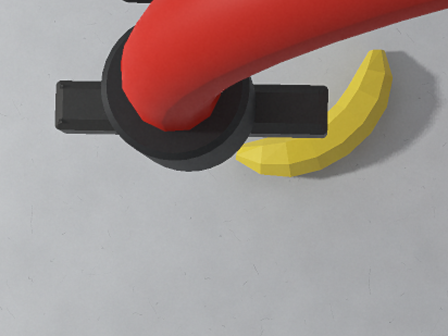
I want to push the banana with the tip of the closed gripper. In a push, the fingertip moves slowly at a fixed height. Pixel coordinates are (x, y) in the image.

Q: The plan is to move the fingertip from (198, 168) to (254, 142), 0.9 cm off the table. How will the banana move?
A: It slides along with almost no turn.
